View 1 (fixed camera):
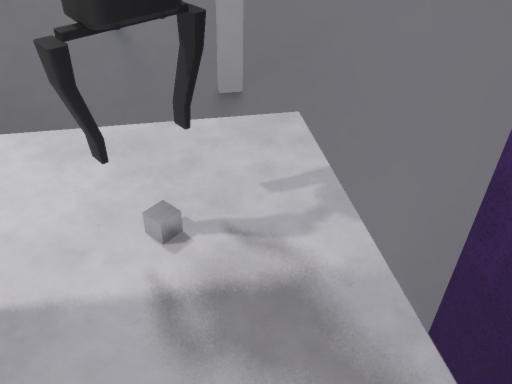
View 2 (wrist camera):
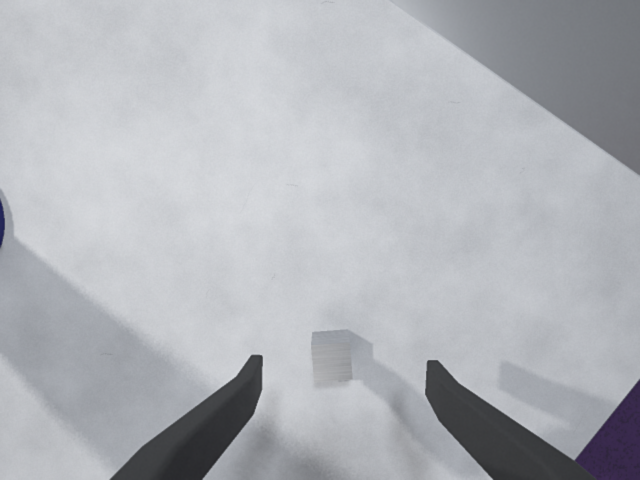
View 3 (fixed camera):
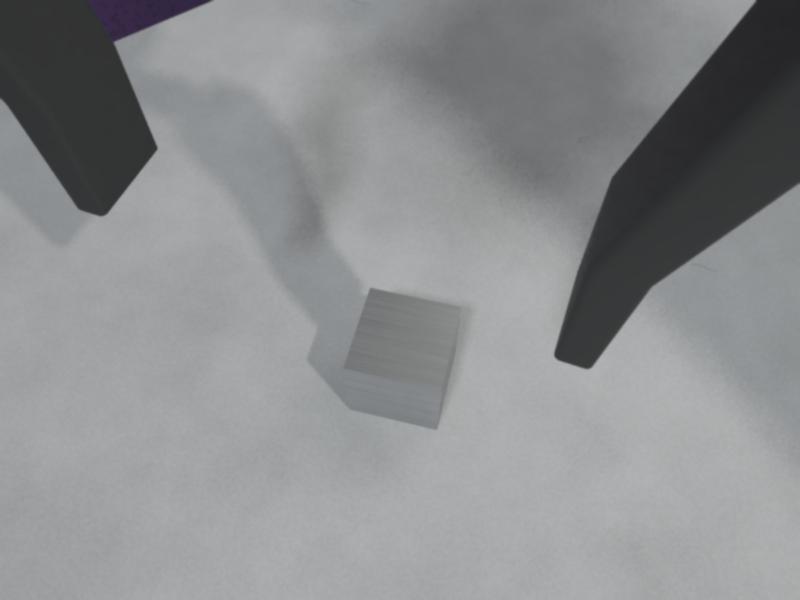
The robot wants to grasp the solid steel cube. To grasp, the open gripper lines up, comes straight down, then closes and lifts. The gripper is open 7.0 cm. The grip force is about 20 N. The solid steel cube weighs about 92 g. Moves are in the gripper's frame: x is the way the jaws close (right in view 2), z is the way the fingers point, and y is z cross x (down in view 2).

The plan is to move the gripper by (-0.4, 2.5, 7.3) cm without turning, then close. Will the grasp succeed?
Yes.

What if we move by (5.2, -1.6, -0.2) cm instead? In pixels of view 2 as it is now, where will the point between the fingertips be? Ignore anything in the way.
(470, 344)
